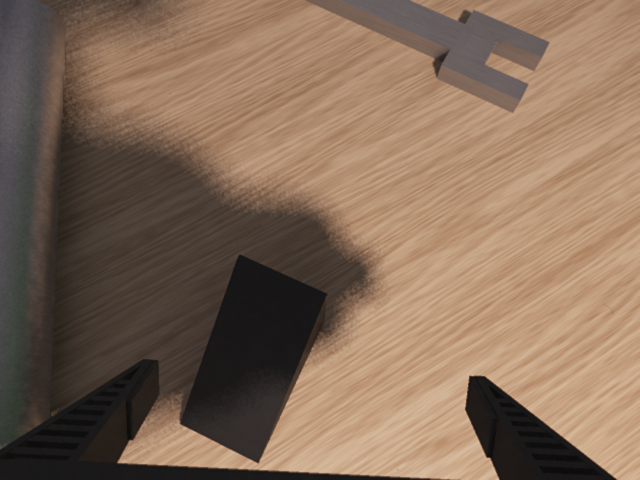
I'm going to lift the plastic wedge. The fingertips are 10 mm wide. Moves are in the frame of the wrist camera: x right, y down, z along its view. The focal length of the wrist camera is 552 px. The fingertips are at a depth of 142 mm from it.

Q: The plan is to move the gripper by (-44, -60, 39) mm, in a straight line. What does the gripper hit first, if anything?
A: Nothing

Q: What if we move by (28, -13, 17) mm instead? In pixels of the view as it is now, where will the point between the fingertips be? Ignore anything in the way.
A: (411, 324)

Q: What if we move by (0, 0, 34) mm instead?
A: (313, 357)

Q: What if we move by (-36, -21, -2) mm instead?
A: (170, 304)

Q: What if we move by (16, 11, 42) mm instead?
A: (363, 384)

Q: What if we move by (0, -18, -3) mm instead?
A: (312, 318)
